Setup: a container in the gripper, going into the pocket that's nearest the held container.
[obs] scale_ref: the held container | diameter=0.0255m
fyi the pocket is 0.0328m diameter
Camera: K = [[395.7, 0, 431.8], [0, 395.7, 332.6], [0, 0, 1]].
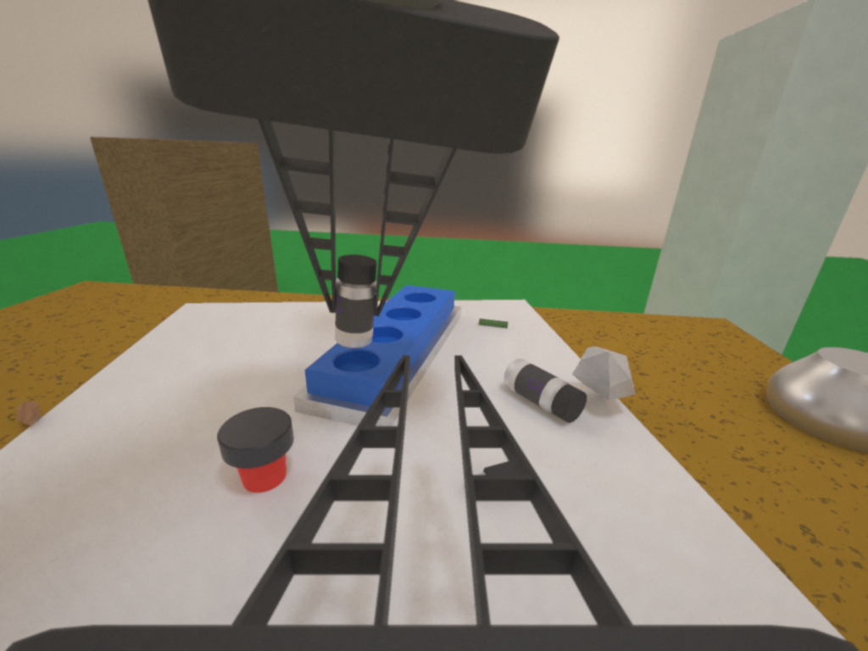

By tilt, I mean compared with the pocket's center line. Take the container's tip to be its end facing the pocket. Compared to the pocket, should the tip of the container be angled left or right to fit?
Right.

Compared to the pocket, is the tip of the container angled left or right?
Left.

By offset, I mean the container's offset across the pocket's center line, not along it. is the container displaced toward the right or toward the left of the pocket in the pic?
toward the left

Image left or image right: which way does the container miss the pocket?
Image left

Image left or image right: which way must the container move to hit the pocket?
Image right

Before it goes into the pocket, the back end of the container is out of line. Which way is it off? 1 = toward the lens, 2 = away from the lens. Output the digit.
1

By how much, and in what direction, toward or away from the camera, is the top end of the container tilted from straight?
3.6° toward the camera
